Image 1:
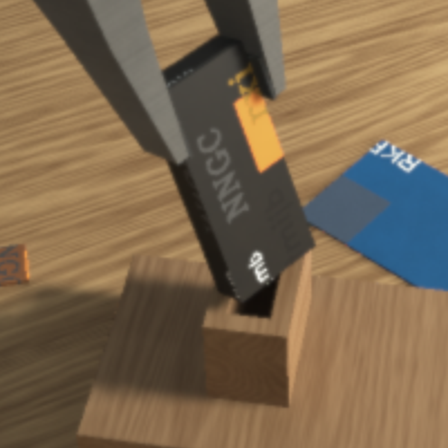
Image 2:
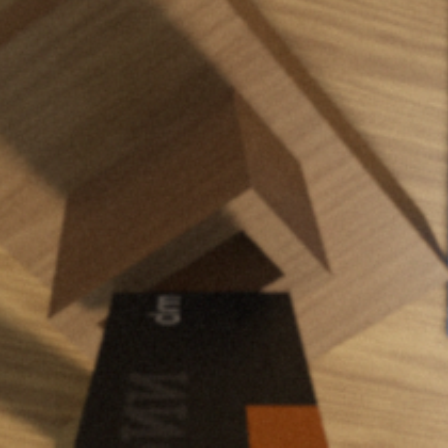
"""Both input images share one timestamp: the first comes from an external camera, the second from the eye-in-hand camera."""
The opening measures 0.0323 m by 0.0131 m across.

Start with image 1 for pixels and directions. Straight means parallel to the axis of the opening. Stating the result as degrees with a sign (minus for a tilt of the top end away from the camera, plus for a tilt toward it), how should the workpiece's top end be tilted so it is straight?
+13.9°
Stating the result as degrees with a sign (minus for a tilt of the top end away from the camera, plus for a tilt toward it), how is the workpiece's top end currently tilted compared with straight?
-13.9°
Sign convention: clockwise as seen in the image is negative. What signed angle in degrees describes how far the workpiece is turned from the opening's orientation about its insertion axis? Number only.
-37.6
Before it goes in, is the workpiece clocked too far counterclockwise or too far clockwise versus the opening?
clockwise
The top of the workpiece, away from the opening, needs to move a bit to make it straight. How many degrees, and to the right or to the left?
16.5° to the right
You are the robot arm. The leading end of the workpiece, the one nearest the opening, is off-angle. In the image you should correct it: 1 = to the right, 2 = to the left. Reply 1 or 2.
2
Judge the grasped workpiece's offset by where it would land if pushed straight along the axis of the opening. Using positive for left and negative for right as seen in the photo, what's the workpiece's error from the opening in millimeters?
-3 mm
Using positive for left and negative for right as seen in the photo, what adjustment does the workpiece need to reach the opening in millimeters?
+3 mm
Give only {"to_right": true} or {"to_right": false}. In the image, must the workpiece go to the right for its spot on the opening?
{"to_right": false}
